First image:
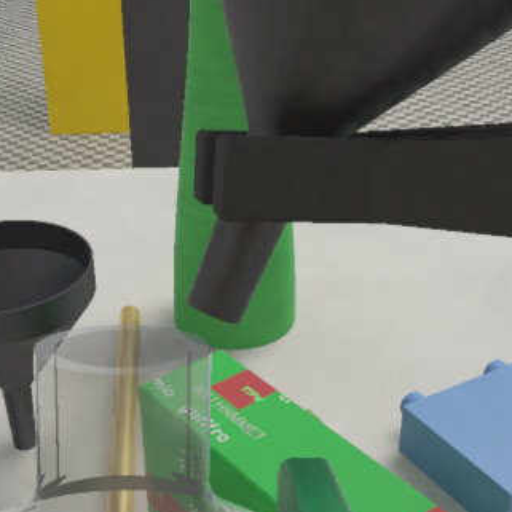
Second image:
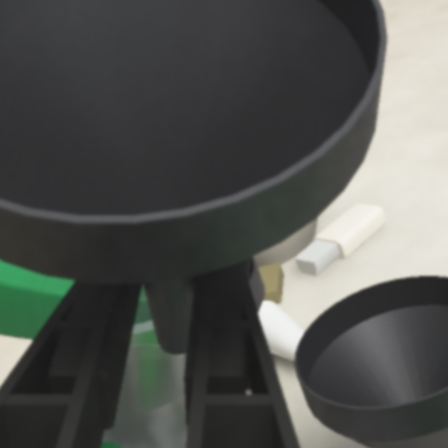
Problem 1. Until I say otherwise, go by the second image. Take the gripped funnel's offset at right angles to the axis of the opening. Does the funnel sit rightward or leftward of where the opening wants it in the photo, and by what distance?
Rightward, 8.2 mm
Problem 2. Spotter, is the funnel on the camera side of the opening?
Yes
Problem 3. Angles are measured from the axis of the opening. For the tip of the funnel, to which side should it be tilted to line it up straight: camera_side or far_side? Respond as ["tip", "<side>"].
["tip", "camera_side"]
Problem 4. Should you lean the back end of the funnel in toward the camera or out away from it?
away
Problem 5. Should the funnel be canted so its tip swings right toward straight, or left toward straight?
Left
